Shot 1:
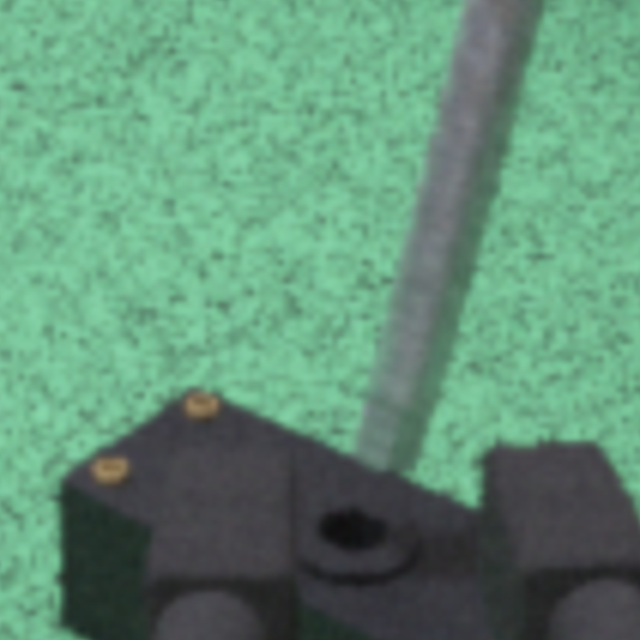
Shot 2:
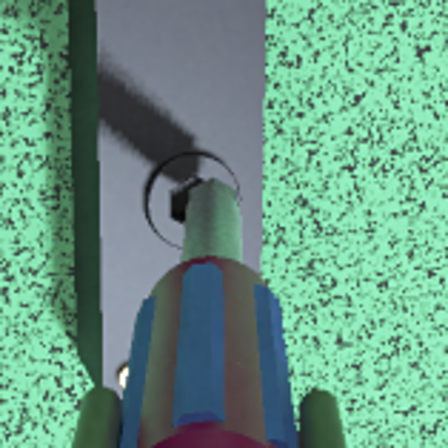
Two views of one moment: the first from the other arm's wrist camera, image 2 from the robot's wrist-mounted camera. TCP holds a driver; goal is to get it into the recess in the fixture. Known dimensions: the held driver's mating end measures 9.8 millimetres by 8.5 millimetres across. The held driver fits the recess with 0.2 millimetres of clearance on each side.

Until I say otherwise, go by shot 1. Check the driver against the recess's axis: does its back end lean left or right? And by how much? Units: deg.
right, 8°

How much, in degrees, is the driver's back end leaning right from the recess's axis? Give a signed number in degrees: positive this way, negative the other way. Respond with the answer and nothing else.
8

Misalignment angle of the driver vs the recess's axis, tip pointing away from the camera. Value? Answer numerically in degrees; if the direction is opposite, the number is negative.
-14

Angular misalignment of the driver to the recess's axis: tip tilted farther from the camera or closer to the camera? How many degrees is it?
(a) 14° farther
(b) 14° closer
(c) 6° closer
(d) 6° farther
b

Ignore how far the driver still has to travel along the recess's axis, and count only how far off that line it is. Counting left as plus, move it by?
3 mm

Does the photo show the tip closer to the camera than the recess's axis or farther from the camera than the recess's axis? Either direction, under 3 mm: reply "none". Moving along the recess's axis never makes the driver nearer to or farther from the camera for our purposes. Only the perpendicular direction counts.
none

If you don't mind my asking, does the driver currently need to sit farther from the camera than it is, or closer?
farther
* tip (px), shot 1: (383, 462)
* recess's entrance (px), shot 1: (352, 528)
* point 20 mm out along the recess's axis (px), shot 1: (366, 408)
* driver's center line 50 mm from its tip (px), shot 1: (481, 93)
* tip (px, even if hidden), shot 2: (213, 202)
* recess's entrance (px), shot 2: (194, 202)
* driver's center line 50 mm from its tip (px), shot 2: (212, 281)
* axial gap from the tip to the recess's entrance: 13 mm
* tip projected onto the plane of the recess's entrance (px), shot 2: (194, 185)
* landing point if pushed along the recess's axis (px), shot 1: (373, 538)

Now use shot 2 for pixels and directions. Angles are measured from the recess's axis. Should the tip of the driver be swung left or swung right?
It should be swung left.

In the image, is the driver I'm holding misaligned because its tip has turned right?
Yes

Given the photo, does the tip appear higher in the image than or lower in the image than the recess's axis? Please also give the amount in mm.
higher, 3 mm

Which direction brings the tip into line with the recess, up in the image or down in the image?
down
